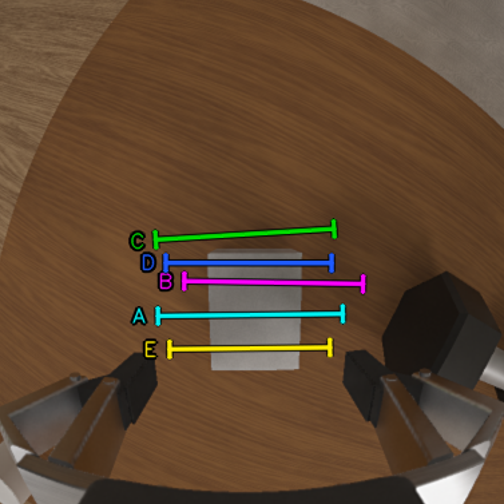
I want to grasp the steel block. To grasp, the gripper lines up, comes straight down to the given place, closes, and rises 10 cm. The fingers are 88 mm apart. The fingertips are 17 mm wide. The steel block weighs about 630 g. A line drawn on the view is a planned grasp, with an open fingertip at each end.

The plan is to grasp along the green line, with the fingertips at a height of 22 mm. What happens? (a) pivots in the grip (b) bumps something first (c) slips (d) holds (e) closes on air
c
